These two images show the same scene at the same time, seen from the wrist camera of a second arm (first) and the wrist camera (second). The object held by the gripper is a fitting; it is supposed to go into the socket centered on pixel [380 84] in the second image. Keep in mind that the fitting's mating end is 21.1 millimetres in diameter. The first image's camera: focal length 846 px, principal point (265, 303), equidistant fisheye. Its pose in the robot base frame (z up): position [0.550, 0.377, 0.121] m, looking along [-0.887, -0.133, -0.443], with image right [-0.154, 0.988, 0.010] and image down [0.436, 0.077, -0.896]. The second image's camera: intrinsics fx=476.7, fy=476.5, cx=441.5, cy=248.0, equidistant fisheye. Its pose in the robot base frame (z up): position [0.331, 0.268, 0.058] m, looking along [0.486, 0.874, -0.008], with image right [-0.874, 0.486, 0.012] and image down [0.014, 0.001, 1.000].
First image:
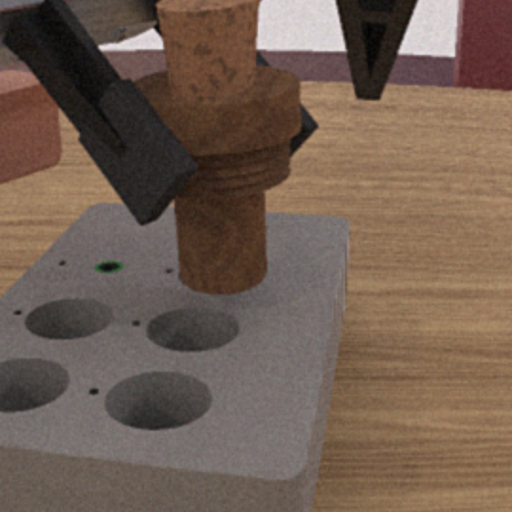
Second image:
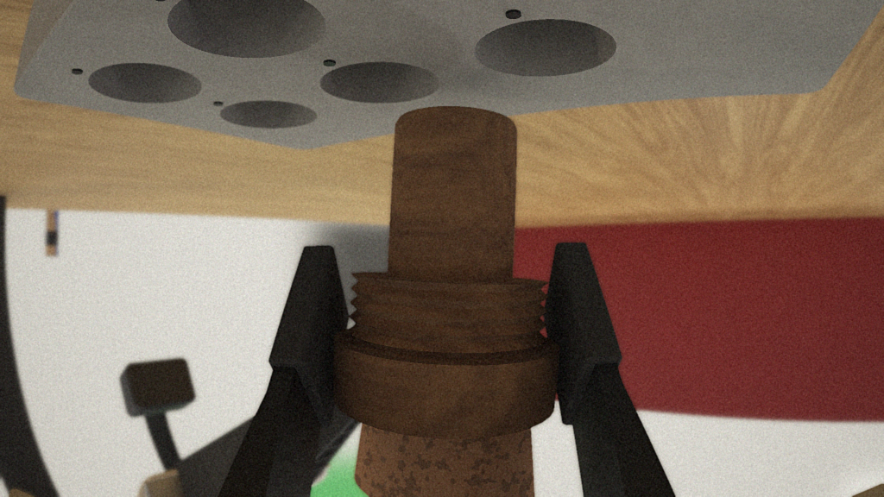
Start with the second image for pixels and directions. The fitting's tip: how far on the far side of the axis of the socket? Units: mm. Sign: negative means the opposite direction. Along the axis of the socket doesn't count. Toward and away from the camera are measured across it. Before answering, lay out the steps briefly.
The second image: leading end at (456, 123), socket at (380, 84)
The first image: leading end at (223, 275), socket at (192, 328)
Let g be the gap along the axis, d the offset away from the second image's camera, and s the offset to the right in the second image
s ≈ 13.5 mm
In the second image it looks 6.5 mm out along the axis: 0.94 g + 0.34 d - 0.03 s = 6.5
In the first image it looks 7.8 mm across the axis (right is positive): 0.69 d + 0.72 s = 7.8
Solving: g = 8.4 mm, d = -2.8 mm
=> -2.8

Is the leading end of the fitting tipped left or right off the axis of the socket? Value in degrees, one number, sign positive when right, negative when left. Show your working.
Leading end at (456, 123)
50 mm back along its center line: (443, 411)
If it were straight, that would be at (459, 411)
The difference has a component of 16.0 px left
At about 5.72 px/mm, that's 16.0 / 5.72 = 2.8 mm
Its tail end leans asin(2.8 / 50) = 3° that way, so its leading end points right
=> 3

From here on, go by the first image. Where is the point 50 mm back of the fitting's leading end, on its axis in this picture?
(212, 71)

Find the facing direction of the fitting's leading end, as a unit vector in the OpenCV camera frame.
[0.03, 0.88, 0.48]

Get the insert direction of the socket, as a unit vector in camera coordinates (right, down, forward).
[-0.01, 0.90, 0.44]

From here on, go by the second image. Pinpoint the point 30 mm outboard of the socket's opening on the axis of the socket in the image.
(379, 250)

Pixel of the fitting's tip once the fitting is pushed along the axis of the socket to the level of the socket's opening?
(455, 79)

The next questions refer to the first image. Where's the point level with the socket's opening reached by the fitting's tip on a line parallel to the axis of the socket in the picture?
(224, 306)

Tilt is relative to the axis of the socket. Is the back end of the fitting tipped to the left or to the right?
left
